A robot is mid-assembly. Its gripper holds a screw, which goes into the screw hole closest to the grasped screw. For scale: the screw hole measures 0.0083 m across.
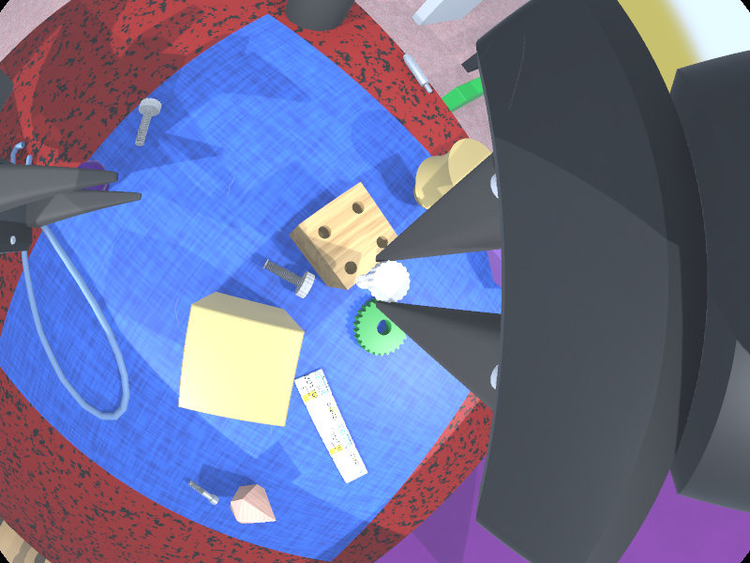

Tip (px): (362, 281)
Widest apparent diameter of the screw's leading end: 14 px
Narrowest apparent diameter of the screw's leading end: 12 px
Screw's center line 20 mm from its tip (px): (377, 281)
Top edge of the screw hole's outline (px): (350, 261)
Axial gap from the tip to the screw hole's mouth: 18.3 mm
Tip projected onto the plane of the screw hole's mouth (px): (351, 280)
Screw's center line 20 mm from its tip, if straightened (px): (377, 282)
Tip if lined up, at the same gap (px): (361, 267)
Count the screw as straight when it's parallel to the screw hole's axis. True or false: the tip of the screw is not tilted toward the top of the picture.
True
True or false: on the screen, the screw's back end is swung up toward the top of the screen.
True
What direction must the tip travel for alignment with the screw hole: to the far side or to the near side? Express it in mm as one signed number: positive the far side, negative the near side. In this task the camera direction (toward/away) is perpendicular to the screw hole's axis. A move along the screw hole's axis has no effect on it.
-0.6
